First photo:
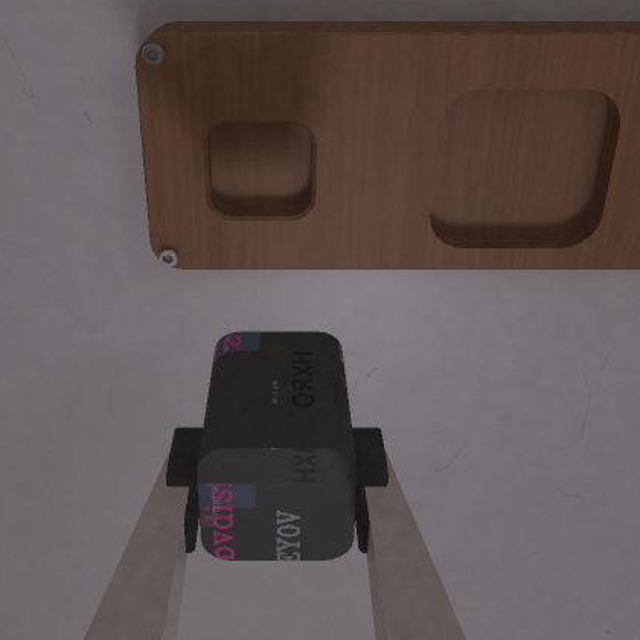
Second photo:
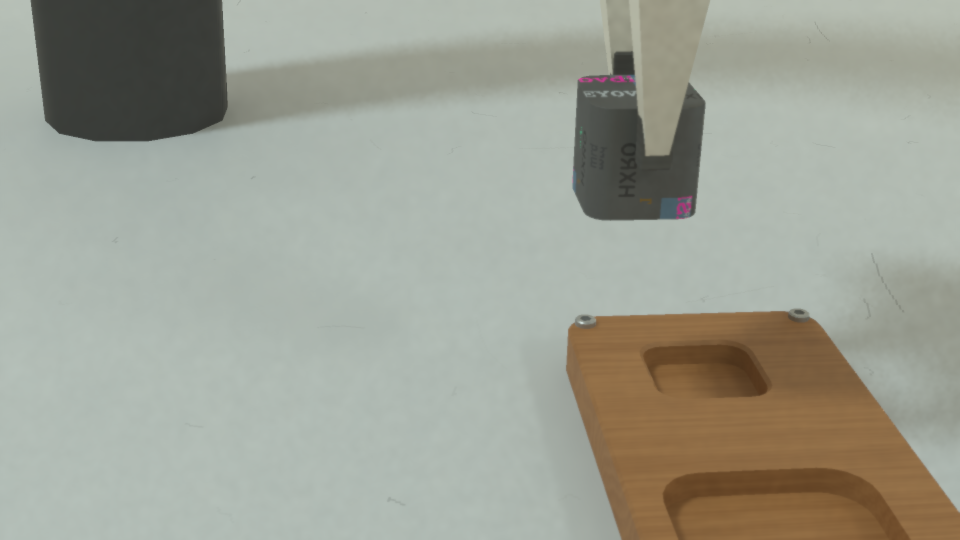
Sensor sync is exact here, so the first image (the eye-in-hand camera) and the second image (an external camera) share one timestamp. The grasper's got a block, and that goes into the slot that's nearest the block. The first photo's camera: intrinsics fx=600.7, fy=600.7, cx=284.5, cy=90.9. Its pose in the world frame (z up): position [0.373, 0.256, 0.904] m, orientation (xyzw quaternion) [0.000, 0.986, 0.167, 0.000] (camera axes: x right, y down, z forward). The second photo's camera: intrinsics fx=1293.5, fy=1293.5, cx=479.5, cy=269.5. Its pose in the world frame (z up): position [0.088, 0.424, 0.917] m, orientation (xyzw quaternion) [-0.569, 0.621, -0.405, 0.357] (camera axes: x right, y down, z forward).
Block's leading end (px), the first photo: (278,382)
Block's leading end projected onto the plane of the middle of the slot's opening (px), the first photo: (280,246)
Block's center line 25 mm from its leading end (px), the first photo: (277,495)
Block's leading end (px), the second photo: (632,199)
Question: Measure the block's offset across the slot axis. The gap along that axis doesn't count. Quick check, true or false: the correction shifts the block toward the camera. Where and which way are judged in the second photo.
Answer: False
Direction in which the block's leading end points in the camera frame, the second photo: [-0.02, 0.91, 0.42]
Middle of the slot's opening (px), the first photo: (260,172)
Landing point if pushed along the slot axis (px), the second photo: (619,381)
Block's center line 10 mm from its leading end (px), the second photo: (635,160)
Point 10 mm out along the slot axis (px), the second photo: (707,334)
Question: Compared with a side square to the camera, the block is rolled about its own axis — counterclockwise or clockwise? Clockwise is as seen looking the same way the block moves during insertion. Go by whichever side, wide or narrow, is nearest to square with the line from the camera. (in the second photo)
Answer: Counterclockwise
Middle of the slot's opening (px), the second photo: (704,368)
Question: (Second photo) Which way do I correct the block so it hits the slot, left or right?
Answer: right
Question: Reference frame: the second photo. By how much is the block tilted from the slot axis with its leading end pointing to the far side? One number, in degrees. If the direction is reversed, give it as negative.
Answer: 0
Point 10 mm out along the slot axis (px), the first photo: (259,189)
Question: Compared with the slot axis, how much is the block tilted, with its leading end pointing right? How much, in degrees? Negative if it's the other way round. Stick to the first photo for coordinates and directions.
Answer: 0
